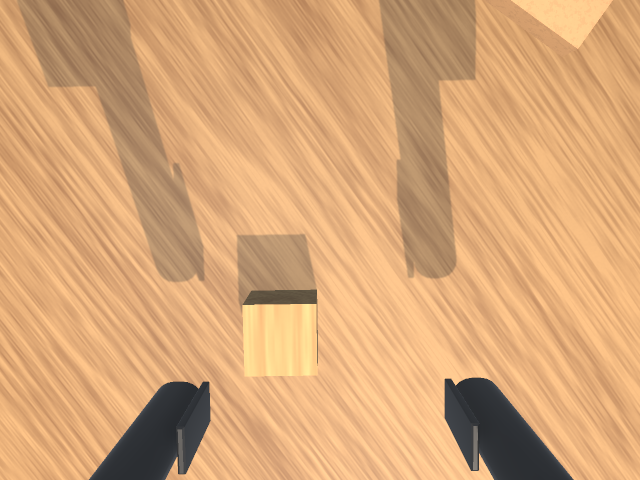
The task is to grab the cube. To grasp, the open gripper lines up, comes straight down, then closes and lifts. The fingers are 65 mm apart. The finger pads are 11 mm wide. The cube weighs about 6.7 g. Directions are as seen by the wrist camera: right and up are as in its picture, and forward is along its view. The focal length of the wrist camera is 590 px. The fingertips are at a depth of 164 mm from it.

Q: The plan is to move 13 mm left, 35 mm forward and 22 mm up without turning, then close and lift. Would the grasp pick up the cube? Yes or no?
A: Yes

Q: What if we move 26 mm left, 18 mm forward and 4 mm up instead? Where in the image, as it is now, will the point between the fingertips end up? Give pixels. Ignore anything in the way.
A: [240, 370]
